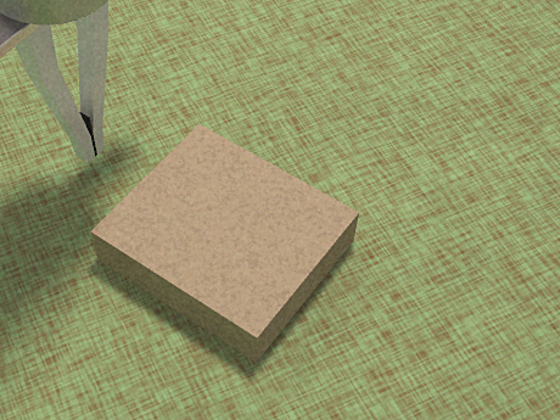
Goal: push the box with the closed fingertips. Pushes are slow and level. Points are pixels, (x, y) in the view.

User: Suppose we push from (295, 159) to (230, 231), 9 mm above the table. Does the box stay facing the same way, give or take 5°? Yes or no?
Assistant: Yes
